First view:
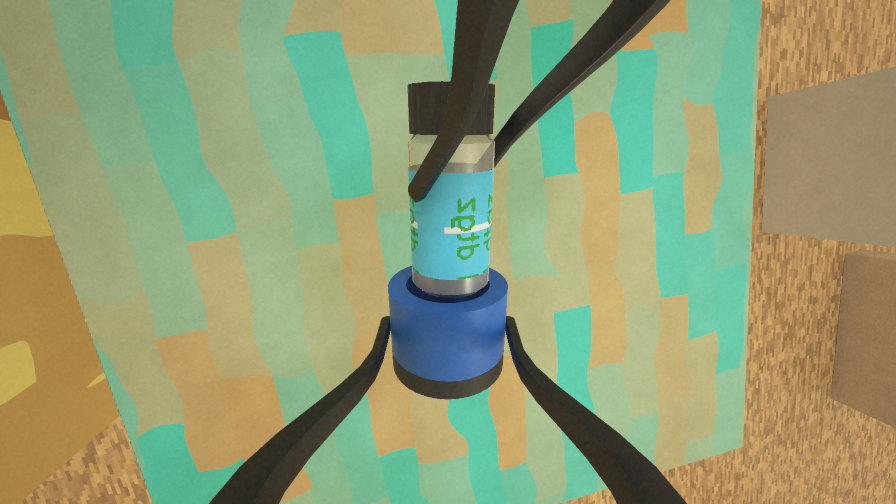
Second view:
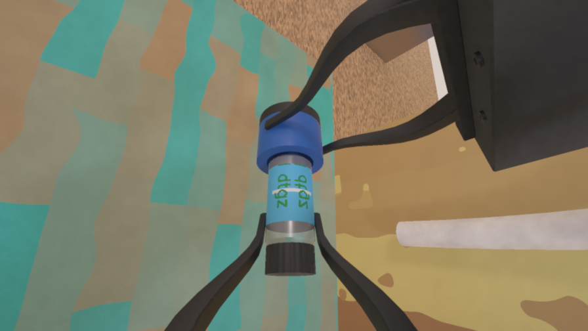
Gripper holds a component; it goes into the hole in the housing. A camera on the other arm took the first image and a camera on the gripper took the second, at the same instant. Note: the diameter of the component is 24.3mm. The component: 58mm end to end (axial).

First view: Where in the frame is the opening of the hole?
[448, 282]

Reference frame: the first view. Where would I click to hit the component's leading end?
[450, 283]

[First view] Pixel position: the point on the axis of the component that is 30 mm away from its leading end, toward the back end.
[450, 190]

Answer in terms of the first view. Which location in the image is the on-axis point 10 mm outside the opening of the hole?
[448, 253]

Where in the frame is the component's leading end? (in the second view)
[290, 163]

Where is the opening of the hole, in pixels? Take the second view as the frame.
[290, 164]

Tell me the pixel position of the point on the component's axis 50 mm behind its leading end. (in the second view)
[290, 256]

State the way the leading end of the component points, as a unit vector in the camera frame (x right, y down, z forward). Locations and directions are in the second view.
[-0.01, -0.87, 0.49]

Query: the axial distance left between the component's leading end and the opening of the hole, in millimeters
0.2 mm

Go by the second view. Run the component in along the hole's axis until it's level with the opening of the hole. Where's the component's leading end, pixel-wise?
[290, 163]

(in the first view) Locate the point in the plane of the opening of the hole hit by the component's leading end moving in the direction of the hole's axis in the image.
[450, 283]

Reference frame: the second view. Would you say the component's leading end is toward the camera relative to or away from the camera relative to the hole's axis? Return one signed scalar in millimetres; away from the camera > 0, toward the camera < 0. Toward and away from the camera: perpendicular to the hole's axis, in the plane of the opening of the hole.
-1.0

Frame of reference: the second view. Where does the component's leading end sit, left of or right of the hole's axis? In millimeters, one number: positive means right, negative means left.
0.0

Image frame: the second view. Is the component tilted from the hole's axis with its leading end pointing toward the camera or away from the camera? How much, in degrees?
0°

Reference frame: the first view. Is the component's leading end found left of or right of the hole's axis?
right
